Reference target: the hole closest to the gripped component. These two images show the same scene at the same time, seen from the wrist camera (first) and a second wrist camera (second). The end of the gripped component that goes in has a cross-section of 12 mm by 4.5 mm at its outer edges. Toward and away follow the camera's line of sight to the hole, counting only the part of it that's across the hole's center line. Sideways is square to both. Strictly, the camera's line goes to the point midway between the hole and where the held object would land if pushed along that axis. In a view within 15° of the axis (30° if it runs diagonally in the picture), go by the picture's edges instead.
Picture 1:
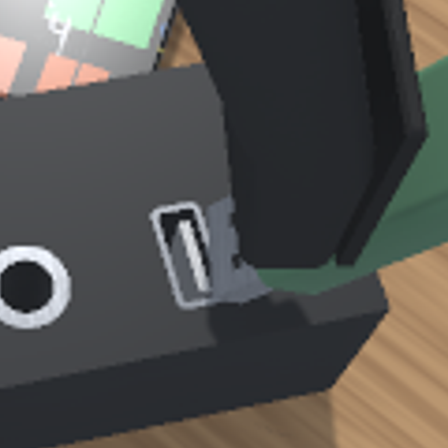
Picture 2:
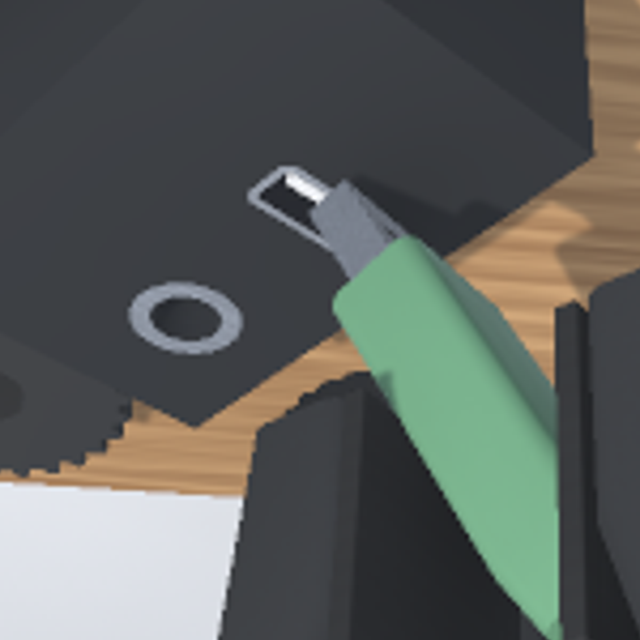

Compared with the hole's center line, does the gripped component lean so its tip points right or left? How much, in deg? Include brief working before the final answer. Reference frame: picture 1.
Tip at (223, 255)
30 mm back along its center line: (387, 178)
If it were straight, that would be at (271, 143)
The difference has a component of 122.3 px right
At about 9.64 px/mm, that's 122.3 / 9.64 = 12.7 mm
Its back end leans asin(12.7 / 30) = 25° that way, so its tip points left
Answer: left, 25°
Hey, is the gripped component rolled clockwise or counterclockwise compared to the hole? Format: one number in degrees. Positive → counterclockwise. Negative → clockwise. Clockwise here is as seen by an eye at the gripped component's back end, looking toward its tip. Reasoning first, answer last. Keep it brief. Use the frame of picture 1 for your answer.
Across its tip, its midline runs from (220, 209) to (226, 302)
Matched to the hole, that would run from (212, 208) to (234, 302)
So it's rolled about 12° clockwise
Answer: -12
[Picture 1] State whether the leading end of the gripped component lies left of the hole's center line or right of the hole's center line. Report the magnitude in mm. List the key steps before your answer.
Tip at (223, 255), hole at (188, 254)
Gap along the axis ≈ 2.6 mm
Pushed straight in, it lands at (219, 263)
Its miss has a component of 32.4 px right
Scale that way ≈ 8.1 px/mm
Offset = 32.4 / 8.1 = 4.0 mm
Answer: right, 4.0 mm
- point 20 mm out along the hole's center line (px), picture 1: (214, 185)
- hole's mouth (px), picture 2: (324, 215)
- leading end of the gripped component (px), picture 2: (364, 228)
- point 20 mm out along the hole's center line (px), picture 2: (315, 391)
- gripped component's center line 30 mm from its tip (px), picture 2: (505, 441)
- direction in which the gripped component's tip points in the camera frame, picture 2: [-0.43, -0.66, 0.62]
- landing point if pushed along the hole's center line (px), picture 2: (365, 207)
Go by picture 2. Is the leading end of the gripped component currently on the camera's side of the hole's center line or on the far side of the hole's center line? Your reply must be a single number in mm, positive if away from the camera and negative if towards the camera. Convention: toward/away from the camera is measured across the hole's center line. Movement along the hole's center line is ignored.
-1.5
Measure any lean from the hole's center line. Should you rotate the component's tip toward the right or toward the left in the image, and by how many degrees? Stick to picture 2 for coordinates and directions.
Toward the right, 23°
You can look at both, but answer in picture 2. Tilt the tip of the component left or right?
Right
